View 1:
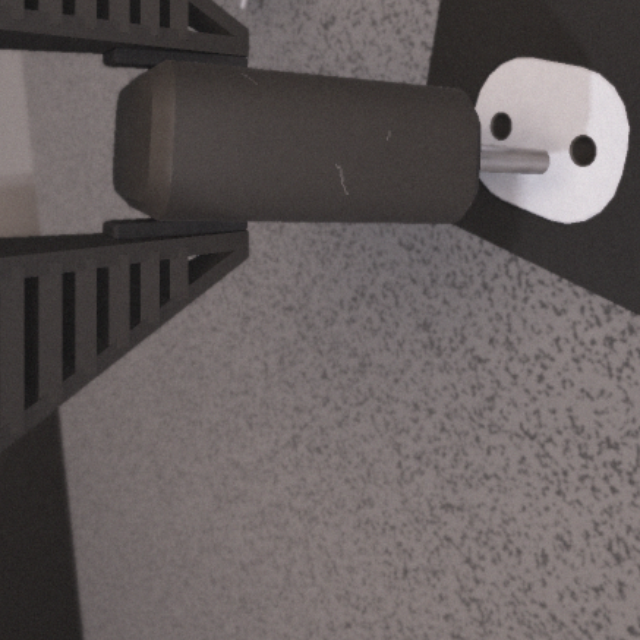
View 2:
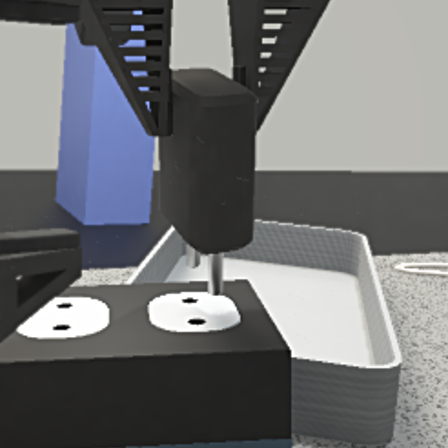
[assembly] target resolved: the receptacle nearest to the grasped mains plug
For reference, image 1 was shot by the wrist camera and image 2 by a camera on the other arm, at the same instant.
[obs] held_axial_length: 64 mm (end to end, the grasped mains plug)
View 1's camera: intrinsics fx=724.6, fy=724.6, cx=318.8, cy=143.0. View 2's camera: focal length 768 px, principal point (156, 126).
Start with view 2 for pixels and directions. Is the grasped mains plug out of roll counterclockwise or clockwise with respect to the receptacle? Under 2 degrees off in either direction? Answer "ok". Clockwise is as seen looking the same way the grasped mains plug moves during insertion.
counterclockwise
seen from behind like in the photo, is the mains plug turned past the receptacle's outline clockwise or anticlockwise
anticlockwise
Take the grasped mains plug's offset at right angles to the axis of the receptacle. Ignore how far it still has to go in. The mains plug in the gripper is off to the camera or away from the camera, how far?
Away from the camera, 2.0 mm.
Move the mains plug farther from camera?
No
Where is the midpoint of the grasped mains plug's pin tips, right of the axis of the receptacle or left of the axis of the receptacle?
right
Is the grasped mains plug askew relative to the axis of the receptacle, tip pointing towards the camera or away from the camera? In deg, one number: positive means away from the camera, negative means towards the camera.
11
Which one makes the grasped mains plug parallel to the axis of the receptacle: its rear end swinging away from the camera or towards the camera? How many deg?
away, 11 degrees
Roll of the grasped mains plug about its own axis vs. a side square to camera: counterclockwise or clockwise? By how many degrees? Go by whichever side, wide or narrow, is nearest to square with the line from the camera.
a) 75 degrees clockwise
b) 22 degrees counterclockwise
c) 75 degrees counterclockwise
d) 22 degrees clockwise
b
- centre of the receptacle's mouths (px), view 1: (539, 137)
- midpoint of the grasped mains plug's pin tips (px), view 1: (506, 160)
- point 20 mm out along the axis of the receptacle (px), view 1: (459, 137)
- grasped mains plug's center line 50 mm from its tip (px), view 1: (228, 145)
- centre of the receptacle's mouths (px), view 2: (193, 310)
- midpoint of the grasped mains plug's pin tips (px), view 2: (204, 279)
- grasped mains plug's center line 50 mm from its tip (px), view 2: (205, 127)
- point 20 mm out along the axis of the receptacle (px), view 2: (192, 248)
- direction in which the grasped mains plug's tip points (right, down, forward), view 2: [0.01, 0.95, 0.30]
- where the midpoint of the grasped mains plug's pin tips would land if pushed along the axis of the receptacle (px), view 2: (204, 308)
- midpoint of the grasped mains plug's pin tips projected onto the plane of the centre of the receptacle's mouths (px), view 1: (542, 159)
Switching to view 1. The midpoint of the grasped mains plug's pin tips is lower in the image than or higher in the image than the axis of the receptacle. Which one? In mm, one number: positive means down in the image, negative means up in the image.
4.0
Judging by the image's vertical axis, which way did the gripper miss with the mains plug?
Down
